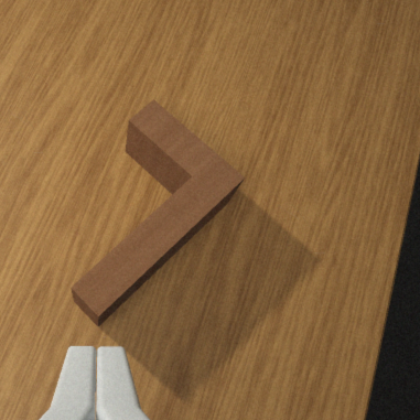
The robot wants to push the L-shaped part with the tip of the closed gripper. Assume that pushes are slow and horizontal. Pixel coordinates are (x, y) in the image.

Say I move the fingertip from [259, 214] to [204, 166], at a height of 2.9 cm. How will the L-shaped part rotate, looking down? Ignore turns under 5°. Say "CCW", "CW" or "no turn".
CCW
